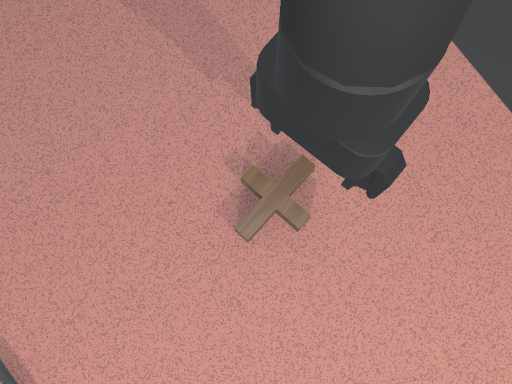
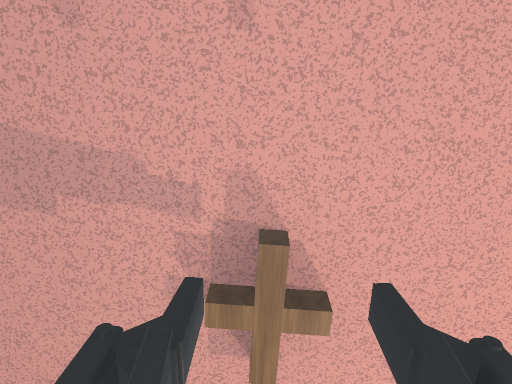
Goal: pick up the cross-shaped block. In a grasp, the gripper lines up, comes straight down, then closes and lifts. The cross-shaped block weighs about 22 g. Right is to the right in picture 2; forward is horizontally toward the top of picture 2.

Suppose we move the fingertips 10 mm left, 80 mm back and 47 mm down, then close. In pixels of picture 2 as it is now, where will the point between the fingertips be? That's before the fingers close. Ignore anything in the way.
[259, 369]

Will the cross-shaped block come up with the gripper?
Yes
